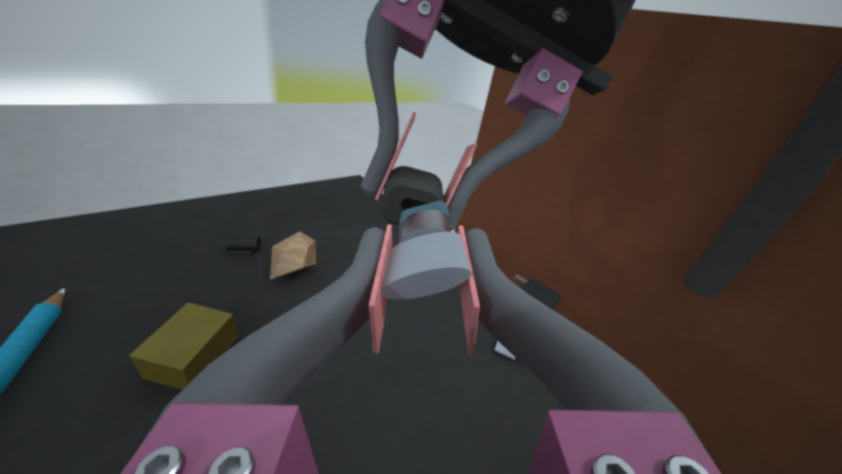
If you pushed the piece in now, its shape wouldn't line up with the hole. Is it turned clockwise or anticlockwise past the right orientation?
It's turned anticlockwise past it.
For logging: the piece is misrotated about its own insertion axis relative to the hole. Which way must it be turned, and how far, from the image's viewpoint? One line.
clockwise 31 degrees
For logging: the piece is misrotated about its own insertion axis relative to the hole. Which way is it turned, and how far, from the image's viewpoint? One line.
counterclockwise 31 degrees
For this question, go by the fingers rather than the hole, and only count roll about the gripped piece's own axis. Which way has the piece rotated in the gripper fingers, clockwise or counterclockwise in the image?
Counterclockwise
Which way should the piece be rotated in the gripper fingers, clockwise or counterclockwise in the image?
Clockwise
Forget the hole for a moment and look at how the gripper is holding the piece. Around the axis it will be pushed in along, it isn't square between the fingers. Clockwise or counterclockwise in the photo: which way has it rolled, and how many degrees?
counterclockwise, 16 degrees
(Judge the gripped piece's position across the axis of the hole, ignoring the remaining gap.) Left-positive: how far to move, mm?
3.1 mm
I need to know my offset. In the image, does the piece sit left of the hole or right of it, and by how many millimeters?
Right of it, 3.1 mm
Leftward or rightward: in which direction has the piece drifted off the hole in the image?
Rightward
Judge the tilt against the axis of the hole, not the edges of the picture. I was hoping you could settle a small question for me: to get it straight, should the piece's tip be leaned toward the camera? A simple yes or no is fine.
Yes
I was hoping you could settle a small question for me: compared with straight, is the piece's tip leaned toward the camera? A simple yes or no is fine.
No
